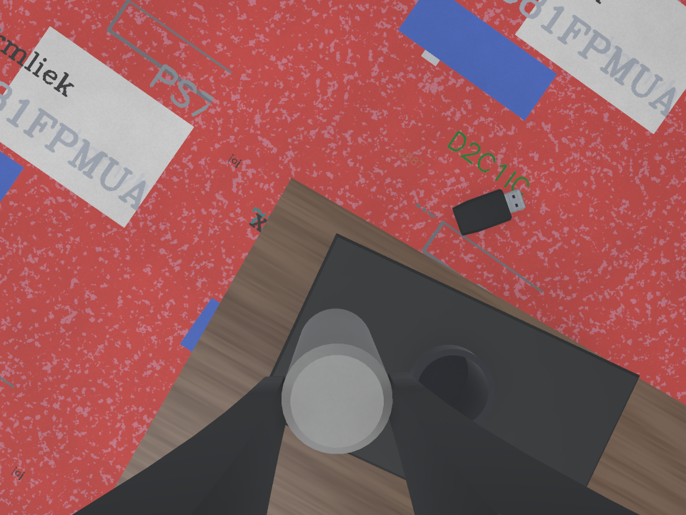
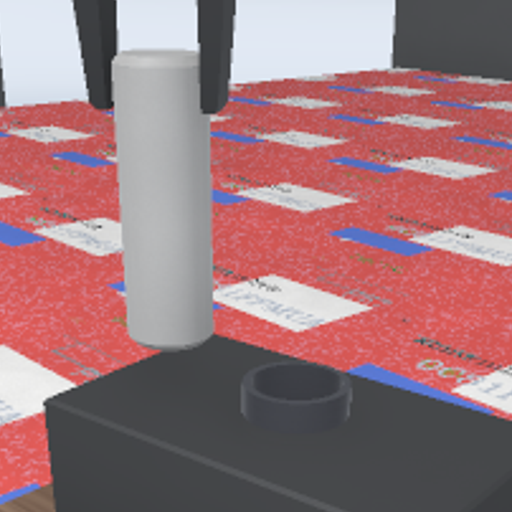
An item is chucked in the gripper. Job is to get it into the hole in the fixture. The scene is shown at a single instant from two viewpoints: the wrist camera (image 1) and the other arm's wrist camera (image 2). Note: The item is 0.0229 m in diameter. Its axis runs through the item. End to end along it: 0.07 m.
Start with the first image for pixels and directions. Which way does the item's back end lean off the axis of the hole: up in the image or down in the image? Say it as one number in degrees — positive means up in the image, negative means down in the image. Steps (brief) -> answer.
Leading end at (335, 344)
50 mm back along its center line: (336, 379)
If it were straight, that would be at (336, 379)
The difference has a component of 0.0 px down in the image
At about 4.23 px/mm, that's 0.0 / 4.23 = 0.0 mm
Its back end leans asin(0.0 / 50) = 0° that way
Answer: 0

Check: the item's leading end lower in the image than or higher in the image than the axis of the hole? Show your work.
Leading end at (335, 344), hole at (452, 391)
Gap along the axis ≈ 2.3 mm
Pushed straight in, it lands at (335, 342)
Its miss has a component of 48.7 px up in the image
Scale that way ≈ 3.11 px/mm
Offset = 48.7 / 3.11 = 15.7 mm
Answer: Higher
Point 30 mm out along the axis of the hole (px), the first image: (473, 417)
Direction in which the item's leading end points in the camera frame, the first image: [-0.02, -0.03, 1.00]
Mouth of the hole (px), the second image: (296, 381)
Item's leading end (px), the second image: (171, 338)
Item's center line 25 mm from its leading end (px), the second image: (167, 245)
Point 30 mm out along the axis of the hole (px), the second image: (299, 262)
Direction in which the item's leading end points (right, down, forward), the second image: [-0.01, 0.87, 0.49]
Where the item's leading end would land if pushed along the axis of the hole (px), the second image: (171, 346)

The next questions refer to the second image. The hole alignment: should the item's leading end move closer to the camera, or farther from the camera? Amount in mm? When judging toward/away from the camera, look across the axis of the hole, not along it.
24.7 mm closer

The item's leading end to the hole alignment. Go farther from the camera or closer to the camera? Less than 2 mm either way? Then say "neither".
Closer
